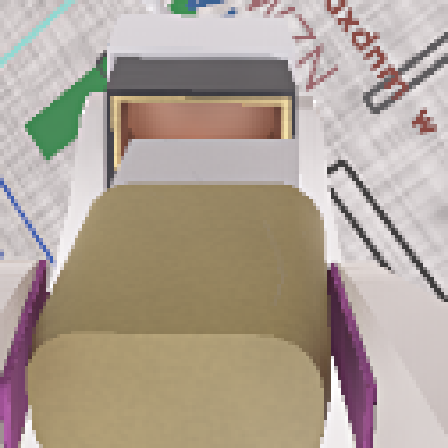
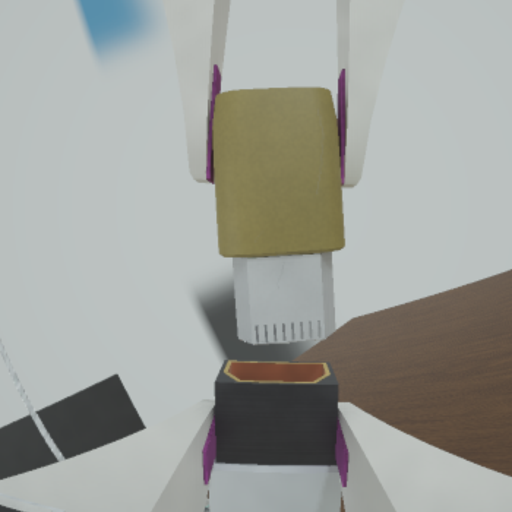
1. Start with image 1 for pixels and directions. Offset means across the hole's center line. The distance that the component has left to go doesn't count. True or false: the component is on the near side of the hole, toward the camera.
False

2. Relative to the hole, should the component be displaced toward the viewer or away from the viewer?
Toward the viewer

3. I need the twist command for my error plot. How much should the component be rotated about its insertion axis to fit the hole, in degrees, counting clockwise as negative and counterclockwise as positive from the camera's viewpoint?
-3°

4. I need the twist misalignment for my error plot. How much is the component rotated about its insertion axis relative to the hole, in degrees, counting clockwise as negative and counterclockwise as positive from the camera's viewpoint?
3°

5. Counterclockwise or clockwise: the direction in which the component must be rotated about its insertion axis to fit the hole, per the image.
clockwise

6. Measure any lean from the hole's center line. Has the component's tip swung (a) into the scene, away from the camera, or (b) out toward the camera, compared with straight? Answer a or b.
b

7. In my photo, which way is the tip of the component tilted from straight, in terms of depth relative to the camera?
Toward the camera

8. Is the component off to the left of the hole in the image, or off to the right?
It's off to the right.

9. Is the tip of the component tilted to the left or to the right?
The tip is tilted to the right.

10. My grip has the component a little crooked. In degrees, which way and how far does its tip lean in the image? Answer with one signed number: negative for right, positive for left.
-5°
